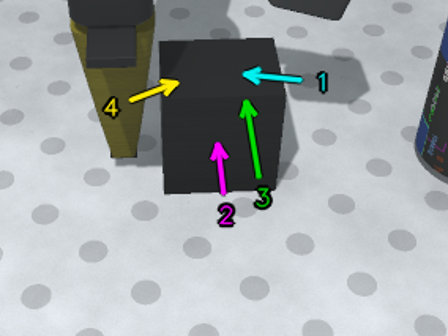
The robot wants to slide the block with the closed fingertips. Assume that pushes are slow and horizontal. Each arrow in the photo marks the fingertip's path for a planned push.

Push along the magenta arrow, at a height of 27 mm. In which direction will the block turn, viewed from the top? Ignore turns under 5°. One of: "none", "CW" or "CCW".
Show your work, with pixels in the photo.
The push goes from (223, 192) to (217, 145).
In the photo, it goes mostly up.
The center of mass is at (218, 116). Projected to the push's height, it's at (217, 129).
The push's line passes through the center of mass.
Pushing up, through the center of mass, slides it with almost no turn.
Answer: none
